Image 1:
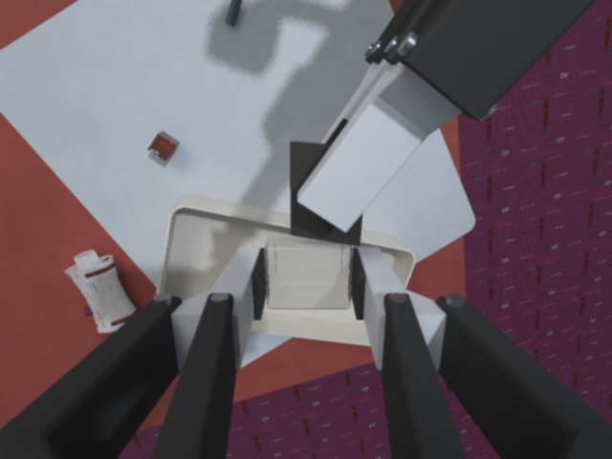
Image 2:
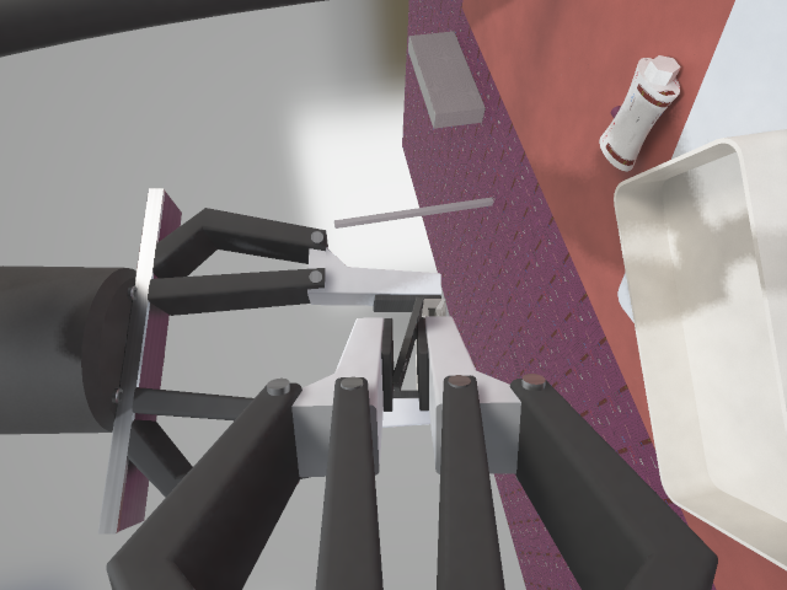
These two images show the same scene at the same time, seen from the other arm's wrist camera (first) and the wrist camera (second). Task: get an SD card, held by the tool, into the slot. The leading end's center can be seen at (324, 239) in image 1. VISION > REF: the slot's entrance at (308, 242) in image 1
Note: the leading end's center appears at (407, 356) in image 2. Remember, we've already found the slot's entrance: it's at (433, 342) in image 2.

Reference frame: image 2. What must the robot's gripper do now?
Swing the SD card's rear end 2 degrees right, pivoting on its leading end. Roll it 18 degrees counterclockwise, as seen from its rear end. Shift the SD card 9.2 mm right and 5.5 mm up in the image. Then push it straight in.
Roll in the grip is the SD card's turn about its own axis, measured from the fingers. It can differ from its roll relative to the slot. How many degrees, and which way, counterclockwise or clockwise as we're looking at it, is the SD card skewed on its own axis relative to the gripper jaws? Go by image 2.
18 degrees clockwise
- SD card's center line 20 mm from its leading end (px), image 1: (326, 182)
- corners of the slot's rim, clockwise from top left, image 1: (275, 240), (342, 240), (343, 244), (274, 244)
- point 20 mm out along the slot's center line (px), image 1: (308, 189)
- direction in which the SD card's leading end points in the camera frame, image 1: [-0.02, 0.91, 0.42]
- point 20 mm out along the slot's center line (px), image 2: (439, 330)
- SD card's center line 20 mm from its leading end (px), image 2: (407, 346)
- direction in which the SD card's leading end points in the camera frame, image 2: [0.02, 0.26, 0.96]
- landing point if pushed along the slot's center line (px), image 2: (406, 358)
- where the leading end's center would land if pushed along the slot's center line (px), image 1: (324, 253)
